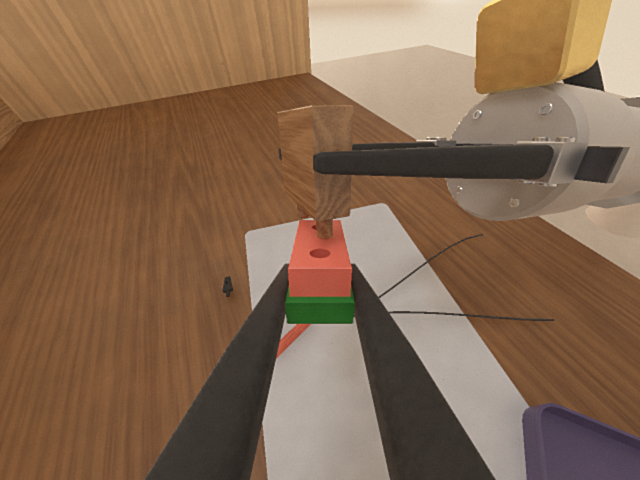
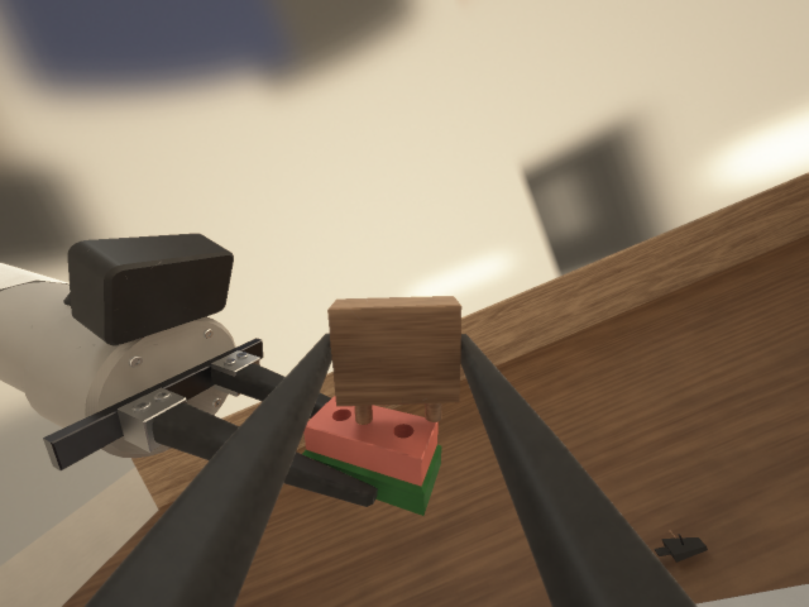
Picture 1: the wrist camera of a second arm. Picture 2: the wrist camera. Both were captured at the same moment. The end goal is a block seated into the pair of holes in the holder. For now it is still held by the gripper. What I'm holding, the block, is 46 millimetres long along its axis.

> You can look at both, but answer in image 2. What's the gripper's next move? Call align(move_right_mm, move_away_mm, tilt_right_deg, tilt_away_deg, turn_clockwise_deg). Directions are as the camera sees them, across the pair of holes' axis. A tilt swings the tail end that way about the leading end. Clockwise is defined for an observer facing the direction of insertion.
align(-10.5, 1.7, 1, -2, 22)
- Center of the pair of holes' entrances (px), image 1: (320, 238)
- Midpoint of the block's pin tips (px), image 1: (313, 225)
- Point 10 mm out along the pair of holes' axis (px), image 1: (320, 215)
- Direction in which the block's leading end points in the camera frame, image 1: [0.03, 0.90, 0.44]
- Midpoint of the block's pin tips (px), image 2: (398, 419)
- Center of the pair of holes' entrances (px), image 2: (371, 422)
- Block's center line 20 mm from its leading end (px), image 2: (397, 371)
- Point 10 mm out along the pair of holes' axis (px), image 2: (370, 399)
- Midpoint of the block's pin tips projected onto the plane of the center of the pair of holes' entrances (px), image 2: (399, 423)
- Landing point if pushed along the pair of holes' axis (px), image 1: (313, 229)
